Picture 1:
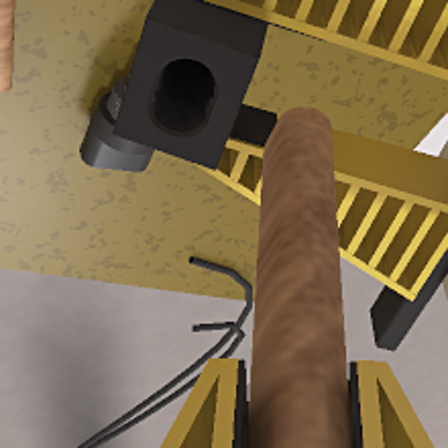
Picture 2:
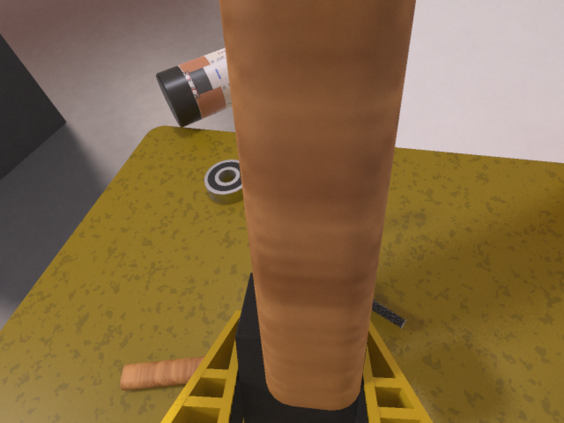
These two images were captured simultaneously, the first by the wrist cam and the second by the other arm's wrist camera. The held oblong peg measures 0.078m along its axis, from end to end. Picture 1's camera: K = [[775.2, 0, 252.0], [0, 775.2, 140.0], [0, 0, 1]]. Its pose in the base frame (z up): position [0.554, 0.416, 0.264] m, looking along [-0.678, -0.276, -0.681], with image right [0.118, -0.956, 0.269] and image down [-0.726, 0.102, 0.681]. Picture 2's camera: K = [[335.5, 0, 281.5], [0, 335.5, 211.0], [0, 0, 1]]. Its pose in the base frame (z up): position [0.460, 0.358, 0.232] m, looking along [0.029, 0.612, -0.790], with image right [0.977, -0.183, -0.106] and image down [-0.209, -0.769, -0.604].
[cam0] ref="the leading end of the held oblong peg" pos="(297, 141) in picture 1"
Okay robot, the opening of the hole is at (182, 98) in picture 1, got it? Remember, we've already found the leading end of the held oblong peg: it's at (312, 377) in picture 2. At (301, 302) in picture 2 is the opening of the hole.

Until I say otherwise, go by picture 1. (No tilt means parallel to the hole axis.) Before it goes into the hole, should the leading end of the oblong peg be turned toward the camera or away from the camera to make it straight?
away
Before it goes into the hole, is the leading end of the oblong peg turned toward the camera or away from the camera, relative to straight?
toward
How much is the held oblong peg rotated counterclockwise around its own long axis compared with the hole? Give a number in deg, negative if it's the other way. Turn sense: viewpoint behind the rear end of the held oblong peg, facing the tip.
-4.0
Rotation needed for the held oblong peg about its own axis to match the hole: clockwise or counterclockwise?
Counterclockwise
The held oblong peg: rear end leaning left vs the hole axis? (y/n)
No
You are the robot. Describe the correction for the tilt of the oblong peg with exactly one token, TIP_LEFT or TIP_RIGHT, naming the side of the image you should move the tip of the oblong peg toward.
TIP_RIGHT
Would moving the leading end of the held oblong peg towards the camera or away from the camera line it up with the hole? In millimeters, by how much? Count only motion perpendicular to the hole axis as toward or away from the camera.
Towards, 0.2 mm
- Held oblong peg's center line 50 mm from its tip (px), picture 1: (297, 373)
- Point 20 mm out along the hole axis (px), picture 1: (158, 159)
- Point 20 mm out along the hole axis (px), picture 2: (302, 226)
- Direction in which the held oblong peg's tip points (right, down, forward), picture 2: [0.05, 0.84, 0.54]
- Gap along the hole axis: 4.1 mm
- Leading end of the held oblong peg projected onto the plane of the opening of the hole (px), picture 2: (311, 393)
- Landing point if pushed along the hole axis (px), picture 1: (298, 129)
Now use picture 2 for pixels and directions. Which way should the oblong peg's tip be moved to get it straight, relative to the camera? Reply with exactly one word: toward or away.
toward
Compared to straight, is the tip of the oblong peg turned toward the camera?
No
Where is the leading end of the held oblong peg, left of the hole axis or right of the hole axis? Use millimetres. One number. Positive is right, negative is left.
2.6
